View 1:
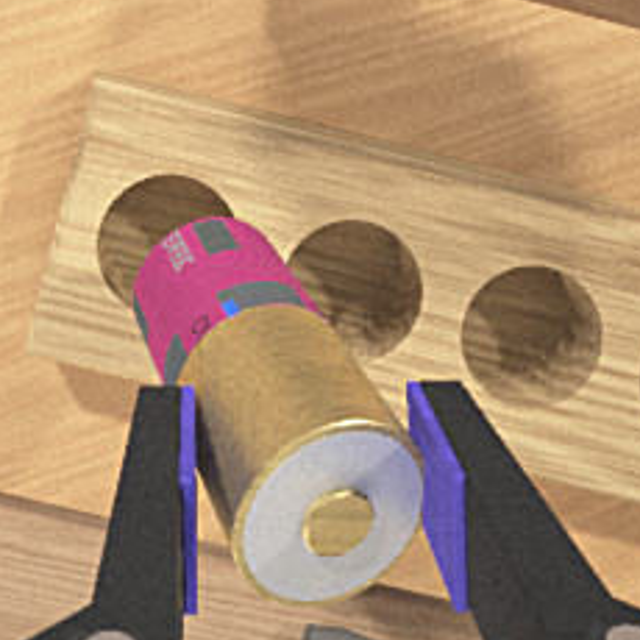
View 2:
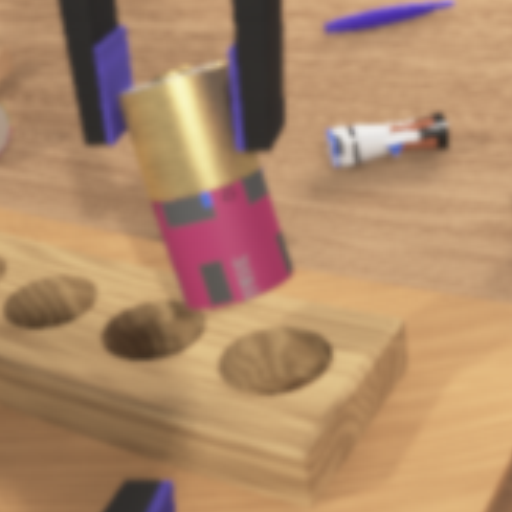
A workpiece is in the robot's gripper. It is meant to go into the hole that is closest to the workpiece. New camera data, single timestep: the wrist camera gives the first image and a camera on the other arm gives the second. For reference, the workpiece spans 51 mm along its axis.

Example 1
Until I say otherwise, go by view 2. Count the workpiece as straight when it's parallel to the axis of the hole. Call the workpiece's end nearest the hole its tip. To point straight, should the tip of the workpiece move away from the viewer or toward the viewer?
away
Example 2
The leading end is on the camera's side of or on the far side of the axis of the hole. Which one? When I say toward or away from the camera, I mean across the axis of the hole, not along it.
far side
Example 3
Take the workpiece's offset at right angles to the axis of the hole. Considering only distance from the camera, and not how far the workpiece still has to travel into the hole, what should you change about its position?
Move it closer to the camera
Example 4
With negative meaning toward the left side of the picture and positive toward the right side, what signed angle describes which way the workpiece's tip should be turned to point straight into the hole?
-9°
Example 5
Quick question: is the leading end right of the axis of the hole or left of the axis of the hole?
left
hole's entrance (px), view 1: [168, 246]
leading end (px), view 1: [207, 287]
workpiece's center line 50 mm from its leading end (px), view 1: [335, 517]
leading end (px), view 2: [240, 288]
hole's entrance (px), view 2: [275, 359]
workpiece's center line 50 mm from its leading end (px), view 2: [172, 77]
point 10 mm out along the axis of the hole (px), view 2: [269, 324]
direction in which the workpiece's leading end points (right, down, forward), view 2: [0.29, 0.96, 0.06]
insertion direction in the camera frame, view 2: [0.10, 0.94, 0.34]
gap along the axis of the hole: 18.9 mm
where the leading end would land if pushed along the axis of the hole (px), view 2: [252, 355]
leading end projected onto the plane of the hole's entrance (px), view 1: [200, 251]
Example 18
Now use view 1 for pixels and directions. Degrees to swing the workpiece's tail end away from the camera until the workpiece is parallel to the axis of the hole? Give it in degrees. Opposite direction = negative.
-15
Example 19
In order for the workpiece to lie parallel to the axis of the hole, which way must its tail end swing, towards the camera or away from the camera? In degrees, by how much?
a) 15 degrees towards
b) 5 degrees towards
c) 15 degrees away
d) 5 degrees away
a
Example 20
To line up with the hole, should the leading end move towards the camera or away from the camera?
towards
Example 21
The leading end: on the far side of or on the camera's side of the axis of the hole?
far side
